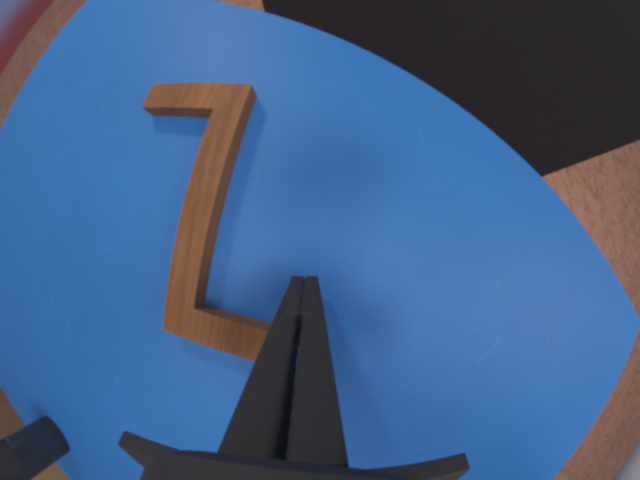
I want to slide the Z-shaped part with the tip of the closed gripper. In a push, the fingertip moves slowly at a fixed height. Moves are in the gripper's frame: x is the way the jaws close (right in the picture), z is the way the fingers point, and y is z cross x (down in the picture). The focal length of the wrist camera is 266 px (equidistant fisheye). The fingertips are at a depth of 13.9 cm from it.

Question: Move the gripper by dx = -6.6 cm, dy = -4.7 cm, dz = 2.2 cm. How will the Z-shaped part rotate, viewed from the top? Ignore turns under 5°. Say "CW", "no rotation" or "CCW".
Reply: no rotation
